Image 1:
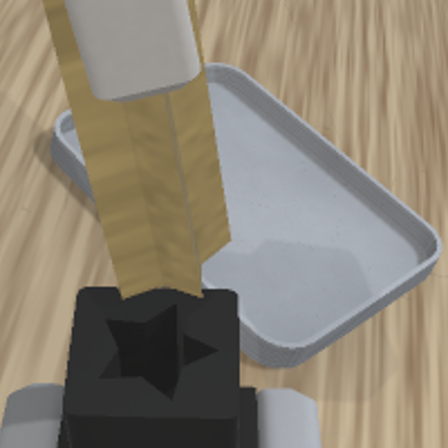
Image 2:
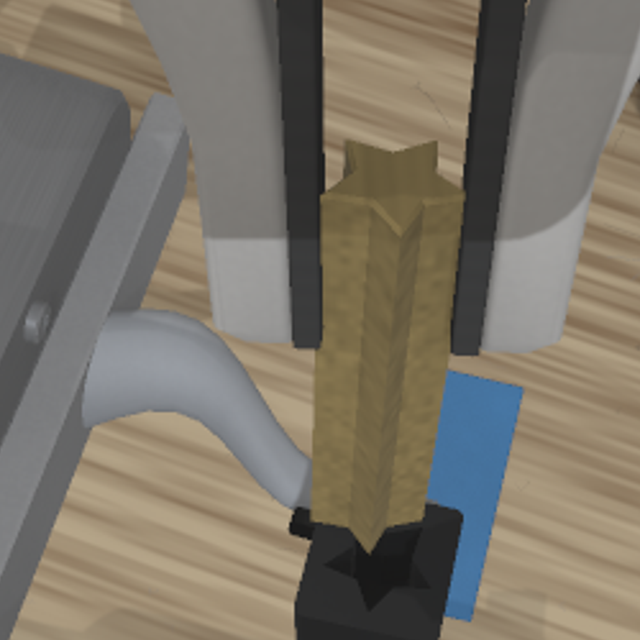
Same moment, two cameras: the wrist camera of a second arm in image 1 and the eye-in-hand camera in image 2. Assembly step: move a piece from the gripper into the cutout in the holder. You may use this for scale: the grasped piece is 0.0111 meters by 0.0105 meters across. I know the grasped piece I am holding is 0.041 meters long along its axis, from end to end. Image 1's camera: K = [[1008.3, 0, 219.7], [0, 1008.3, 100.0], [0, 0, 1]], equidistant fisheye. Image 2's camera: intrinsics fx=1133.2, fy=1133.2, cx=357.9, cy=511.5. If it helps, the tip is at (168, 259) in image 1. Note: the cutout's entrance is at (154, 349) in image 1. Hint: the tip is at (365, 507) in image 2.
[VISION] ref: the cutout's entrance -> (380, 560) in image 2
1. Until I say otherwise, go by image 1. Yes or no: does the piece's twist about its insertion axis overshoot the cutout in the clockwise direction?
No
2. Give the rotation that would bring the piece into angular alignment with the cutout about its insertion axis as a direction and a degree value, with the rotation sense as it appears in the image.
clockwise 15 deg
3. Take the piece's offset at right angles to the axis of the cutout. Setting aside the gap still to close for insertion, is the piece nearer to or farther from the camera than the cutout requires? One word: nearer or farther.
nearer
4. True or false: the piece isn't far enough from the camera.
True
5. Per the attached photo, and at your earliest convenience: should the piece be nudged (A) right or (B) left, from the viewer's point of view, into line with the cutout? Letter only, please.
B
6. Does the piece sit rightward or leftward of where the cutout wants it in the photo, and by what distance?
Rightward, 1.7 mm
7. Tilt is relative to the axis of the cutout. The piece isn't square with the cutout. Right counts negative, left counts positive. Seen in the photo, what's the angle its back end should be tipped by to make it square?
-7°
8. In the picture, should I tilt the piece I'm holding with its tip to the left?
Yes
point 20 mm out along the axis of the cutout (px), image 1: (146, 207)
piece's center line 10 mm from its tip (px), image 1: (149, 177)
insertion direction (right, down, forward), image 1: [-0.01, 0.78, 0.62]
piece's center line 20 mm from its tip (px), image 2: (378, 373)
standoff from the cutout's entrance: 15.4 mm
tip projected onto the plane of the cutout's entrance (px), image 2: (361, 571)
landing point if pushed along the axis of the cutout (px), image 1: (171, 364)
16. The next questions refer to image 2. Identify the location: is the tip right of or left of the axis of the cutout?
left
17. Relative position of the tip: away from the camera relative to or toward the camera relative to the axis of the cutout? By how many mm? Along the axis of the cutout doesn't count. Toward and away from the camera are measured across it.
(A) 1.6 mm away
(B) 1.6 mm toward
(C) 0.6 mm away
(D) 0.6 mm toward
B
